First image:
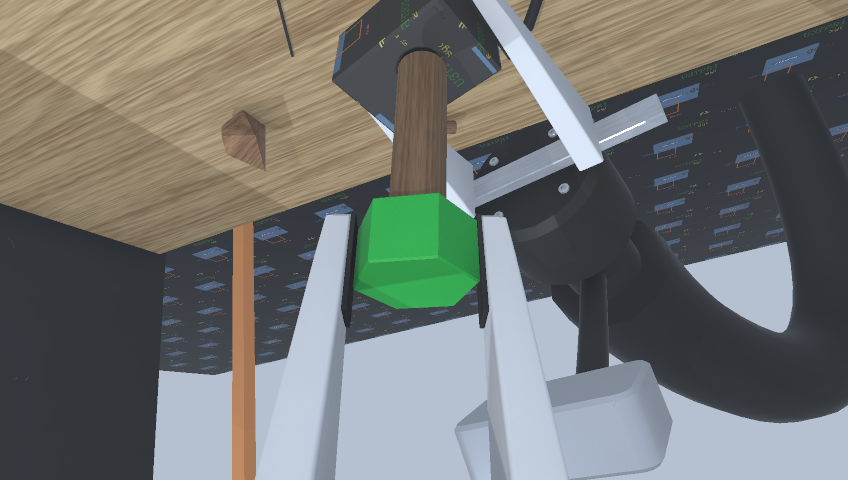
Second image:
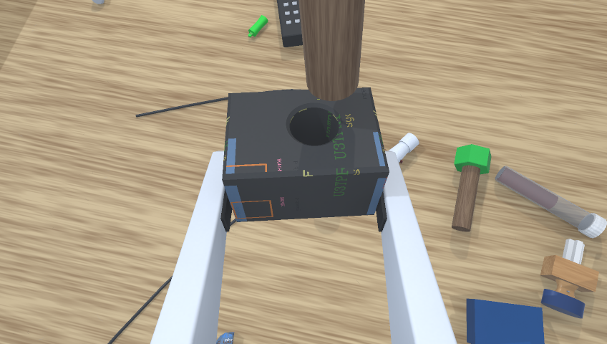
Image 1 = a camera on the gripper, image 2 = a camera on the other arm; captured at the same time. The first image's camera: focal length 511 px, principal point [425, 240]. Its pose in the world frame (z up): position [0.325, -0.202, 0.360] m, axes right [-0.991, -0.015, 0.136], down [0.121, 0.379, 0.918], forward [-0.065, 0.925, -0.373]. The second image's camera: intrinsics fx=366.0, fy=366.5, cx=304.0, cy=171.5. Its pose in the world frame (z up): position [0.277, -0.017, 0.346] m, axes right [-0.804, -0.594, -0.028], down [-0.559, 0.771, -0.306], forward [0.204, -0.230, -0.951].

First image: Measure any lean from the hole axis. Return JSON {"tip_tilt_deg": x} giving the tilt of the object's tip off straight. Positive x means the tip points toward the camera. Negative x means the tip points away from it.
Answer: {"tip_tilt_deg": 5.4}
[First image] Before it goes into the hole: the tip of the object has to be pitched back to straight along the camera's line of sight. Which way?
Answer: Away from the lens
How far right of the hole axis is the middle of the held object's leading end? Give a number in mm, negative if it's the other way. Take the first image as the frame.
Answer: 0
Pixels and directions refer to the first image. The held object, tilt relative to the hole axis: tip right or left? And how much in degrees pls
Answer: right, 1.3°
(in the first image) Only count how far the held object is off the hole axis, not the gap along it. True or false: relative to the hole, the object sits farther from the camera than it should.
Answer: False
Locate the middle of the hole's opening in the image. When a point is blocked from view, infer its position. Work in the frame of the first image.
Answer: [421, 69]
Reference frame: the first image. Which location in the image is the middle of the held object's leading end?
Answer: [422, 70]
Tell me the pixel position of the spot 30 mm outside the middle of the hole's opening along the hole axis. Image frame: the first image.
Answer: [421, 127]
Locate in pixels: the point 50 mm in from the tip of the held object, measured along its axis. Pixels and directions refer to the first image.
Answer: [417, 197]
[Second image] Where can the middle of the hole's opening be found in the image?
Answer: [314, 123]
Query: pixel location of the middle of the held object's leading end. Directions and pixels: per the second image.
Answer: [332, 80]
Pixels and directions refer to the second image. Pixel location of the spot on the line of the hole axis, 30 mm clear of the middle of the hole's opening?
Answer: [317, 45]
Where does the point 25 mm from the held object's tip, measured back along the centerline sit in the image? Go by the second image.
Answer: [331, 8]
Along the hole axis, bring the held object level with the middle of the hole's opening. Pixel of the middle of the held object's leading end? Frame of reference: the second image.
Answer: [330, 108]
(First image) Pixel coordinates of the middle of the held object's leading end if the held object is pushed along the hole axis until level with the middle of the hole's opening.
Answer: [422, 48]
